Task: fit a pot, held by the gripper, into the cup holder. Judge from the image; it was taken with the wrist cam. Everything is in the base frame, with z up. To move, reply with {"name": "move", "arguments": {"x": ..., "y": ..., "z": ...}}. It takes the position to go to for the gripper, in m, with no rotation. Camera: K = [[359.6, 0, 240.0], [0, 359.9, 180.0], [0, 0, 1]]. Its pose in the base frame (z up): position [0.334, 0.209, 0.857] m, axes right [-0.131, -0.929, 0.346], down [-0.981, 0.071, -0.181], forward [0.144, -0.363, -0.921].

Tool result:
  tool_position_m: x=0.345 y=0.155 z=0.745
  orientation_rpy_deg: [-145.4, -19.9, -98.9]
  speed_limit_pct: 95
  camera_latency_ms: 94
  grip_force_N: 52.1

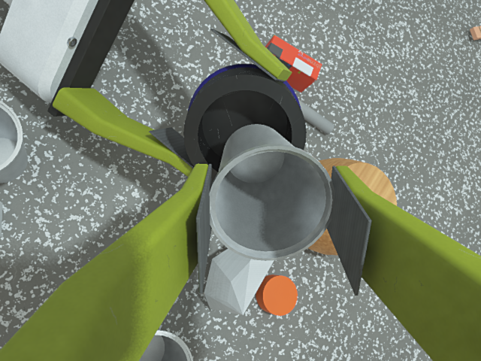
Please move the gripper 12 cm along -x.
{"name": "move", "arguments": {"x": 0.225, "y": 0.155, "z": 0.745}}

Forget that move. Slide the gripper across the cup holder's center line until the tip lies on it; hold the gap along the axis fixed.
{"name": "move", "arguments": {"x": 0.351, "y": 0.160, "z": 0.747}}
